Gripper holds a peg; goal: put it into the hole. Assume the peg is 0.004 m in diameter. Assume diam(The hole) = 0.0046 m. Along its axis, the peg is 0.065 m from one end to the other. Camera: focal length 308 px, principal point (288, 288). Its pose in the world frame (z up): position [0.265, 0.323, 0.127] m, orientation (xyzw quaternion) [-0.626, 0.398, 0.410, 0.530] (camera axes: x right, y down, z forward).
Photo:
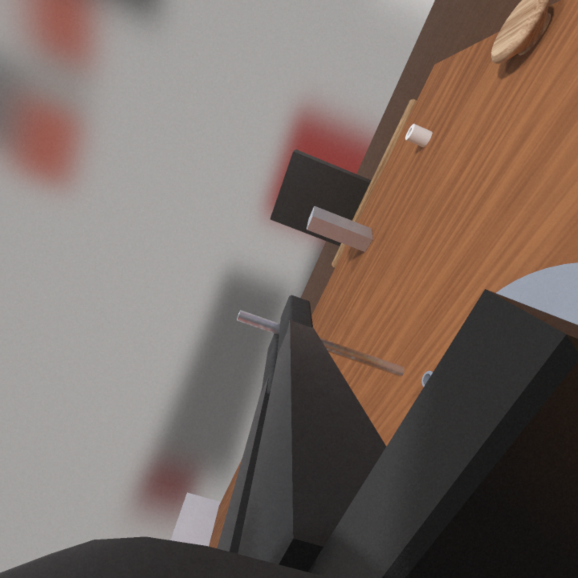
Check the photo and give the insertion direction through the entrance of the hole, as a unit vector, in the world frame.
[0.00, 0.00, -1.00]

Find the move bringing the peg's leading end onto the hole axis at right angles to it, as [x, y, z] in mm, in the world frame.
[0.5, -0.6, 0.0]

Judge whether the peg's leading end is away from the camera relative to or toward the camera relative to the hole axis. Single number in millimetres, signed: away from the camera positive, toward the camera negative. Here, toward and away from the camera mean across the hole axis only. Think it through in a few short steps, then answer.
Tip at (401, 371), hole at (426, 379)
Gap along the axis ≈ 10.3 mm
Pushed straight in, it lands at (425, 380)
Its miss has a component of 1.1 px away from the camera
Scale that way ≈ 1.6 px/mm
Offset = 1.1 / 1.6 = 0.7 mm
Answer: 0.7

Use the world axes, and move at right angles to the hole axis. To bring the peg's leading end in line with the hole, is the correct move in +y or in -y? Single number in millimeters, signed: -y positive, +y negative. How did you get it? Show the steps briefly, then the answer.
Move down in the image ≈ -0.4 mm, along [-0.97, -0.22, 0.00]
Move away from the camera ≈ -0.7 mm, along [-0.22, 0.97, 0.00]
y: -0.4 × -0.22 + -0.7 × 0.97 = -0.6 mm
Answer: 0.6

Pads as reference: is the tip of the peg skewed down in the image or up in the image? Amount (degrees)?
0 degrees

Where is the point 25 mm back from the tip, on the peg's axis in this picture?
(341, 350)

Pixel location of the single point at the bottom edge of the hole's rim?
(425, 385)

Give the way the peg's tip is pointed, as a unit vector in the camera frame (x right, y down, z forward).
[0.94, 0.34, 0.10]

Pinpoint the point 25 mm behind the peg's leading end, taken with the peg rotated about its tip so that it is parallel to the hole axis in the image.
(341, 350)
